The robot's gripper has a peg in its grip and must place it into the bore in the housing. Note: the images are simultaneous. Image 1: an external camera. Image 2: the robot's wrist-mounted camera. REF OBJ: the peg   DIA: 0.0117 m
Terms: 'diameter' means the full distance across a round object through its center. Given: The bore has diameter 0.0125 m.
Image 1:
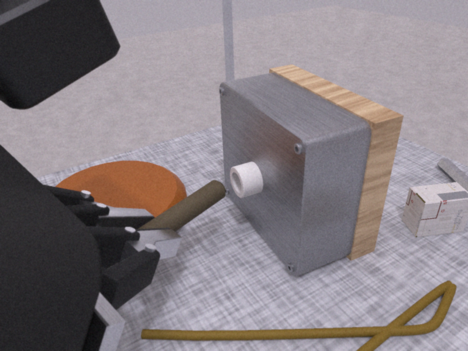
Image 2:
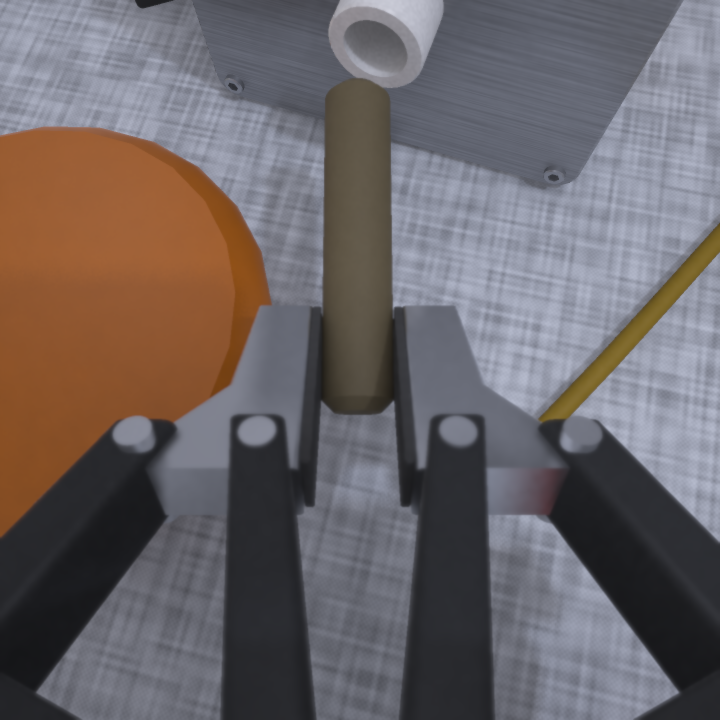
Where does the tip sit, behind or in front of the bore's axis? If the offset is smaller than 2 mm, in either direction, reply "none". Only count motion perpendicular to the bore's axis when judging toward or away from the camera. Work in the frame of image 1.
none
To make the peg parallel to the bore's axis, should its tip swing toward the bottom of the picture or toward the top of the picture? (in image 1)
Down
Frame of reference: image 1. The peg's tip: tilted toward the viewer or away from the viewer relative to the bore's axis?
Away
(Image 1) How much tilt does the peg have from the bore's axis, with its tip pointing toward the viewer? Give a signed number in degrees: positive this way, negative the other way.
-13
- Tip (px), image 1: (220, 187)
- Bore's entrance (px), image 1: (236, 182)
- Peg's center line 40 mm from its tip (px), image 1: (164, 225)
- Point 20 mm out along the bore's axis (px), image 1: (204, 192)
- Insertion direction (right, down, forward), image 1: [0.90, -0.26, 0.35]
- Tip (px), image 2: (357, 92)
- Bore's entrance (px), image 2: (375, 50)
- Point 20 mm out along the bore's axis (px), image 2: (338, 137)
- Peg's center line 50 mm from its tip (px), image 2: (357, 366)
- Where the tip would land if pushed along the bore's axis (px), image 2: (375, 49)
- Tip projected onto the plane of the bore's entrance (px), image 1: (236, 182)
